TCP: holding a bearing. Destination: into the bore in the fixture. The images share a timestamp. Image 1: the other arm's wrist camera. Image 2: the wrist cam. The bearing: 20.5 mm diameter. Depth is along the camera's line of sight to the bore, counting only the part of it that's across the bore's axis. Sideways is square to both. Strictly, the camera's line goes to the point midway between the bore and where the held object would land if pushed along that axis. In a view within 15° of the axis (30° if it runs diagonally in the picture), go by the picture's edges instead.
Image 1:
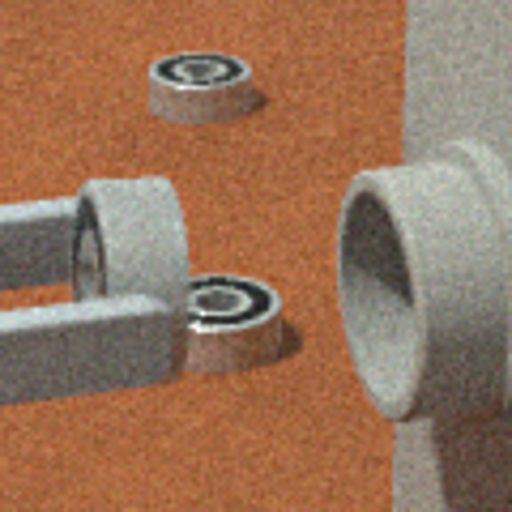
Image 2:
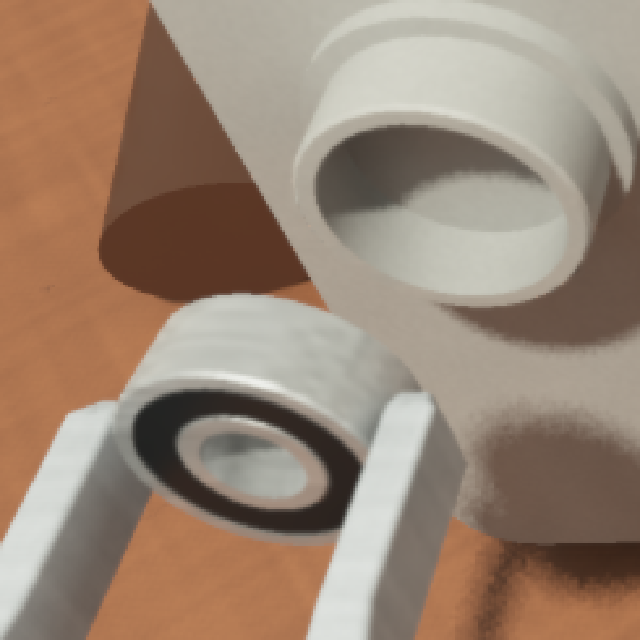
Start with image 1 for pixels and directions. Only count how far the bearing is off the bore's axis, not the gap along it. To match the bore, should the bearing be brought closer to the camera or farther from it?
Closer
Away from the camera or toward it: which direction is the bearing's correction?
Toward the camera.
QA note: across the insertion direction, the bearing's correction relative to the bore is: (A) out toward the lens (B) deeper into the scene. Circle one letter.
A
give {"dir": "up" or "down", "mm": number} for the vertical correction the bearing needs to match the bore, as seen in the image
{"dir": "down", "mm": 4.2}
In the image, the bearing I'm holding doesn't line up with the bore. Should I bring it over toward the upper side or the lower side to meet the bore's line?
lower
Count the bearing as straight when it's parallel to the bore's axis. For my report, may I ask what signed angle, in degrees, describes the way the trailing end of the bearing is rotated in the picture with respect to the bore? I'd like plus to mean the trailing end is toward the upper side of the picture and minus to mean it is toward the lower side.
+4°
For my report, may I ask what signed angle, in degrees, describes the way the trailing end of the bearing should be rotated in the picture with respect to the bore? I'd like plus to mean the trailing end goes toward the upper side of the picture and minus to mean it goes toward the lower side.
-4°
